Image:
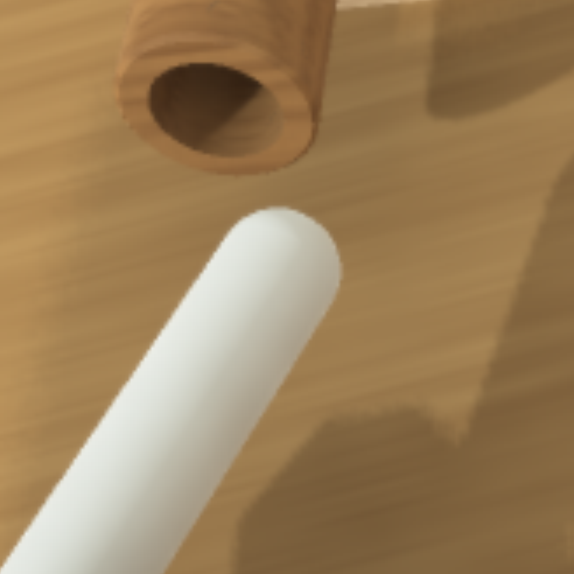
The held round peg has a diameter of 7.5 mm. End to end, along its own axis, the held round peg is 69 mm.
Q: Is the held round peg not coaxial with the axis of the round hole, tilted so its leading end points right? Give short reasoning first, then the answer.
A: Leading end at (306, 228)
20 mm back along its center line: (154, 463)
If it were straight, that would be at (267, 493)
The difference has a component of 117.1 px left
At about 17.61 px/mm, that's 117.1 / 17.61 = 6.6 mm
Its back end leans asin(6.6 / 20) = 19° that way, so its leading end points right
So: yes
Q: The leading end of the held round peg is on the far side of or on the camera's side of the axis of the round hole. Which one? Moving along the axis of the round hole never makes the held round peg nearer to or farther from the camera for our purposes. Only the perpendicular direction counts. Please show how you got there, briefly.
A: Leading end at (306, 228), round hole at (216, 111)
Gap along the axis ≈ 10.3 mm
Pushed straight in, it lands at (324, 107)
Its miss has a component of 27.3 px towards the camera
Scale that way ≈ 10.27 px/mm
Offset = 27.3 / 10.27 = 2.7 mm
So: camera's side
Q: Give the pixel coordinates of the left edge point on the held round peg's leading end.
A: (282, 216)
